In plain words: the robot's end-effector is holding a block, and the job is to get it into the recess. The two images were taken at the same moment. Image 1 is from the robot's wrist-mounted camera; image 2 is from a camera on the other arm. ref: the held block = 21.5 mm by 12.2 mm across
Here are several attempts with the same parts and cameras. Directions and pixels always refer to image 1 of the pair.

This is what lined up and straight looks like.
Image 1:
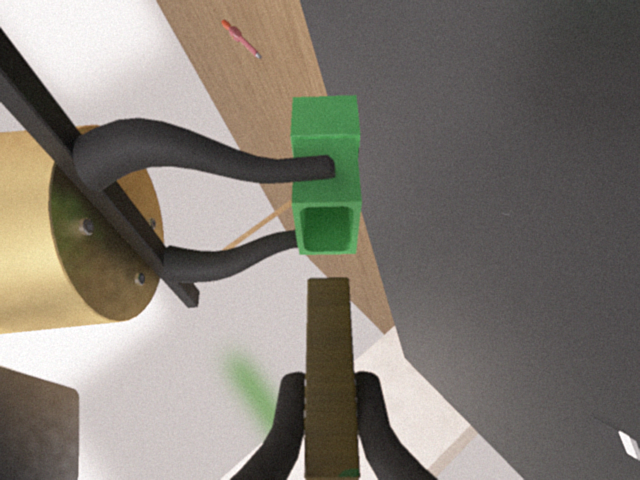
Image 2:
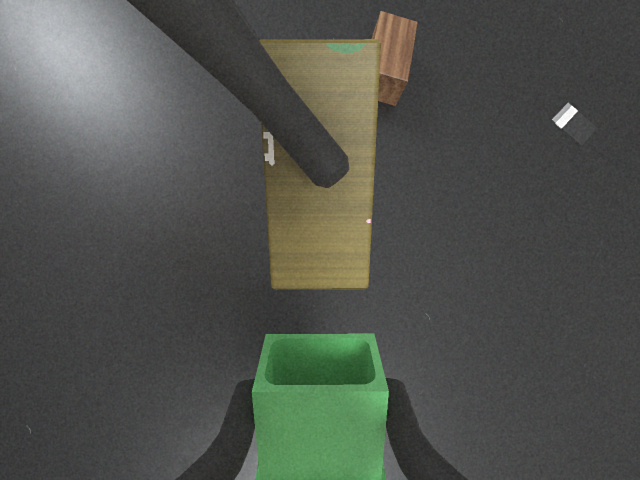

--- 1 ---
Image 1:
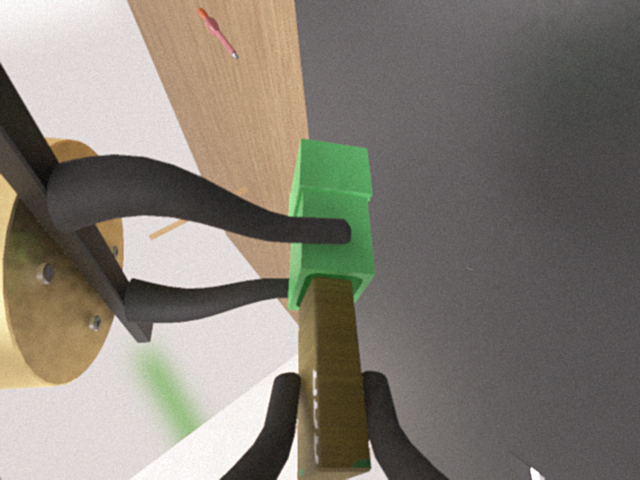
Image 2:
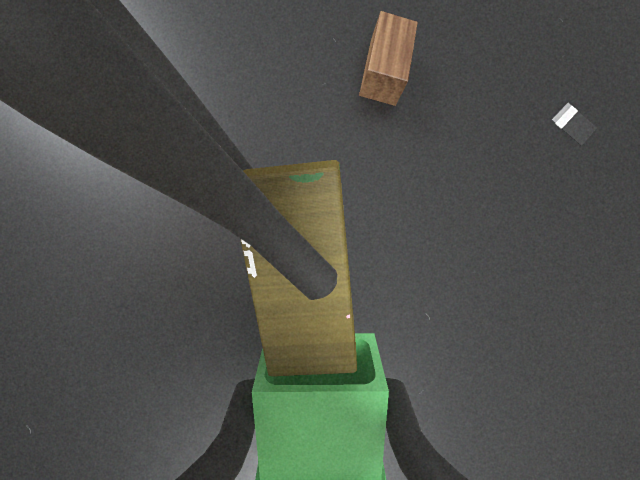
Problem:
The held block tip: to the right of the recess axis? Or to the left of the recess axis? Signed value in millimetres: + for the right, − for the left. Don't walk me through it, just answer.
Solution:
-1.1
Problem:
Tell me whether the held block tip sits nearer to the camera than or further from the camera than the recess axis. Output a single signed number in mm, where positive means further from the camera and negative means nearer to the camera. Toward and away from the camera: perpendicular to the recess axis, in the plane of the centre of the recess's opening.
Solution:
-1.8
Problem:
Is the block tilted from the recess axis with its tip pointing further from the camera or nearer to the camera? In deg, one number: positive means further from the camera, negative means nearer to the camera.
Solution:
6
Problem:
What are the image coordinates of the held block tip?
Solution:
(323, 295)
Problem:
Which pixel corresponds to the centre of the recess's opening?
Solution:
(327, 294)

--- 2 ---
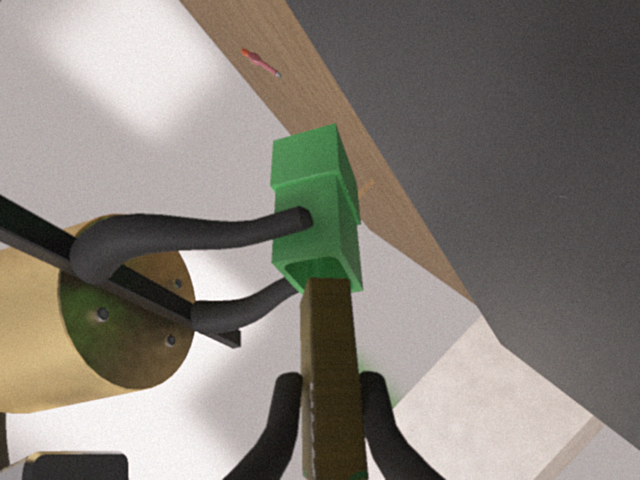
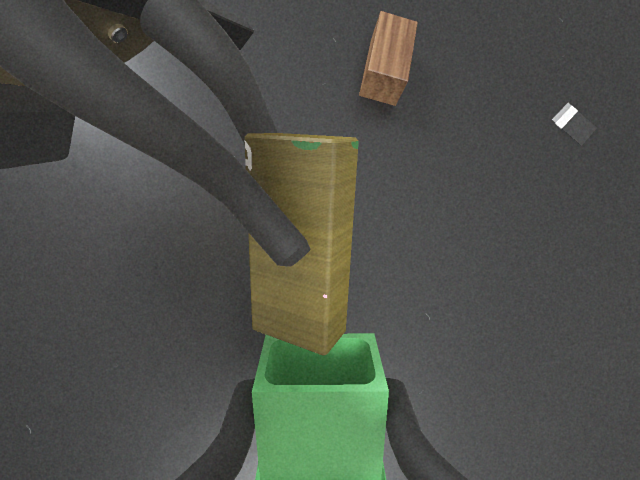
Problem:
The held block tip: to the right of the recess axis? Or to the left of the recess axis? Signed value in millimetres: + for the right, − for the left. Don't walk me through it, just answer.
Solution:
0.4
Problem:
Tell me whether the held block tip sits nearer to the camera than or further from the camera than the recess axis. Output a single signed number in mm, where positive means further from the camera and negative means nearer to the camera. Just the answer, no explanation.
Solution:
-5.8
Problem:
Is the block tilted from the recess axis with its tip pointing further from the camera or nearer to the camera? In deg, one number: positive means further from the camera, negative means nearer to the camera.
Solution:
-2
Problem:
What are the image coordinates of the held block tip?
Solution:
(323, 291)
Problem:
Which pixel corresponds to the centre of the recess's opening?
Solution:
(321, 278)

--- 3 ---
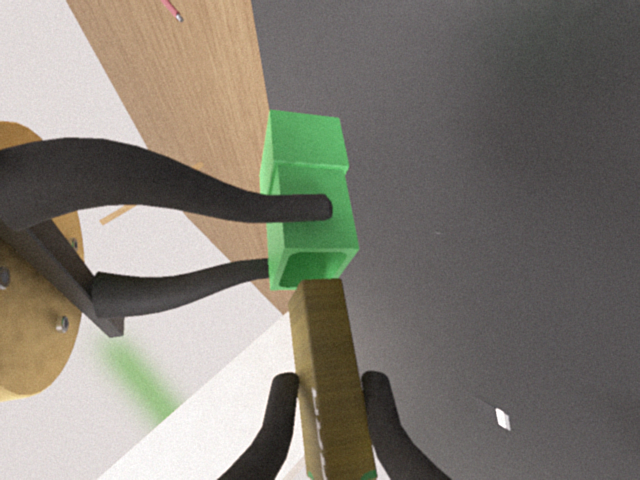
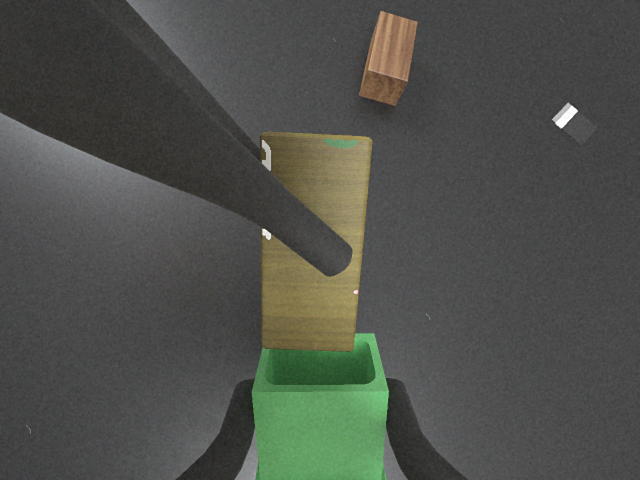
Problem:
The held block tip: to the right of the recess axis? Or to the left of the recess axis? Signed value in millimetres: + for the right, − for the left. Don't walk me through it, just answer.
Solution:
0.0
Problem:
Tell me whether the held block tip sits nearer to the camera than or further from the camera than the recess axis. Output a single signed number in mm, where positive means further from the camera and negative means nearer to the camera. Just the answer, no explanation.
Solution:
-3.0
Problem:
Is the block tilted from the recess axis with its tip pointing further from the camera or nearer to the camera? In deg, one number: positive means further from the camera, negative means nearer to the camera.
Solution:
-3
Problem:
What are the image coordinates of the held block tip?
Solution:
(312, 290)
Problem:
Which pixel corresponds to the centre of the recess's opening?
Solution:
(310, 271)

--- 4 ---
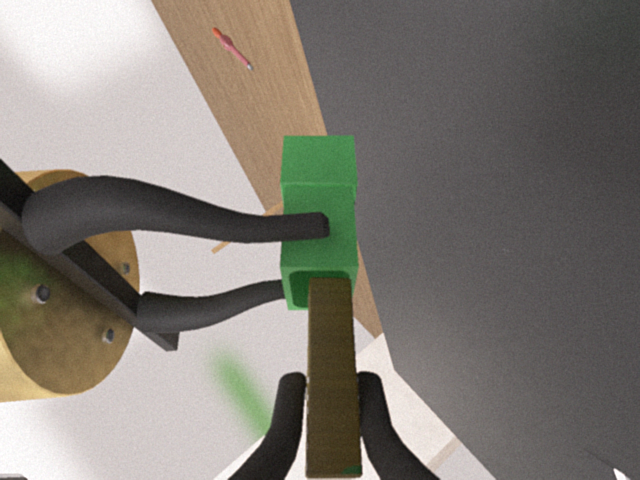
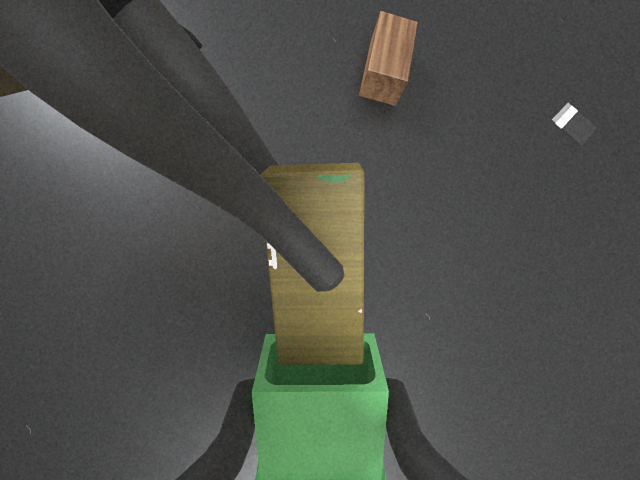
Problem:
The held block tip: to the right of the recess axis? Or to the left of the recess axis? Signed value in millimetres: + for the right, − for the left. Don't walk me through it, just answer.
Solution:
2.8
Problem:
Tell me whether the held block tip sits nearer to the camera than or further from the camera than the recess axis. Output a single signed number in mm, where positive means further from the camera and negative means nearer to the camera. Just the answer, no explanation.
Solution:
0.4
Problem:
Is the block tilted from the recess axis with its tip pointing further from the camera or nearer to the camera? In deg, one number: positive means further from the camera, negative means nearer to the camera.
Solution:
2
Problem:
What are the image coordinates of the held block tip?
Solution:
(328, 293)
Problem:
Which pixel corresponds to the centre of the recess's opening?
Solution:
(319, 291)
